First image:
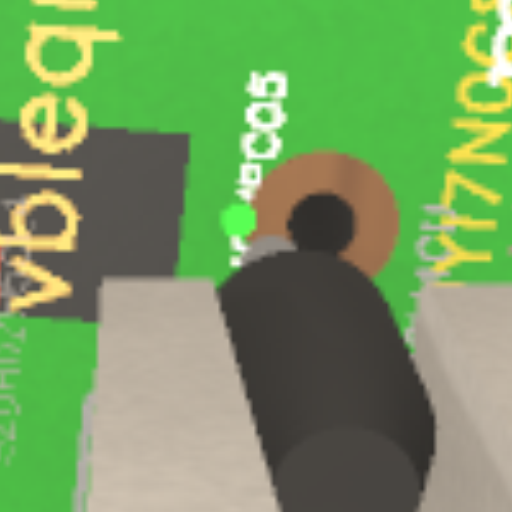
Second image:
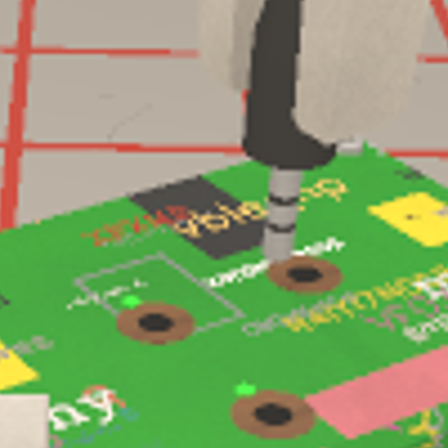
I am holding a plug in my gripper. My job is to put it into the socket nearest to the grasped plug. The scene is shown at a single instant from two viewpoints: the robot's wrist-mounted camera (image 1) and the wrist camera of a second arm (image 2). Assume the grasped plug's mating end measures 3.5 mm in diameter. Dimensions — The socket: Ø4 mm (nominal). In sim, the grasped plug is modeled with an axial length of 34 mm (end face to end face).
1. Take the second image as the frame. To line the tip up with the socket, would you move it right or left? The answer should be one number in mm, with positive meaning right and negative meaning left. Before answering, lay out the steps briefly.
Tip at (276, 257), socket at (304, 274)
Gap along the axis ≈ 1.5 mm
Pushed straight in, it lands at (275, 268)
Its miss has a component of 29.7 px left
Scale that way ≈ 8.67 px/mm
Offset = 29.7 / 8.67 = 3.4 mm
=> 3.4
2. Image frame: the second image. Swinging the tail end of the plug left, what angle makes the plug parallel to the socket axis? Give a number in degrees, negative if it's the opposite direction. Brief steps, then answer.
Tip at (276, 257)
20 mm back along its center line: (295, 98)
If it were straight, that would be at (291, 95)
The difference has a component of 3.8 px right
At about 9.23 px/mm, that's 3.8 / 9.23 = 0.4 mm
Its tail end leans asin(0.4 / 20) = 1° that way, so its tip points left
=> 1
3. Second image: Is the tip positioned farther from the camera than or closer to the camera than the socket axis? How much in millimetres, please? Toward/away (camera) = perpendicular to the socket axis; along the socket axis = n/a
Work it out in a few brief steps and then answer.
The second image: tip at (276, 257), socket at (304, 274)
The first image: tip at (269, 262), socket at (322, 225)
Let g be the gap along the axis, d the offset away from the second image's camera, and s the offset to the right in the second image
s ≈ -3.4 mm
In the second image it looks 1.7 mm out along the axis: 0.87 g + 0.49 d = 1.7
In the first image it looks 1.2 mm out along the axis: 0.3 g - 0.85 d - 0.44 s = 1.2
Solving: g = 1.5 mm, d = 0.9 mm
=> Farther, 0.9 mm
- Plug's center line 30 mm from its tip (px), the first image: (333, 461)
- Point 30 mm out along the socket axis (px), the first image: (373, 408)
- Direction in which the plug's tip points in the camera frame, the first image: [0.00, -0.34, 0.94]
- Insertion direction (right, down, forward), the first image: [0.04, -0.33, 0.94]
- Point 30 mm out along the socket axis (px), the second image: (330, 25)
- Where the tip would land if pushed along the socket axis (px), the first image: (268, 254)
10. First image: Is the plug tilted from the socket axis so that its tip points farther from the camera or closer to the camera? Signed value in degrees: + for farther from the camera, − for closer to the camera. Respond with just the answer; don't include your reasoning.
-1
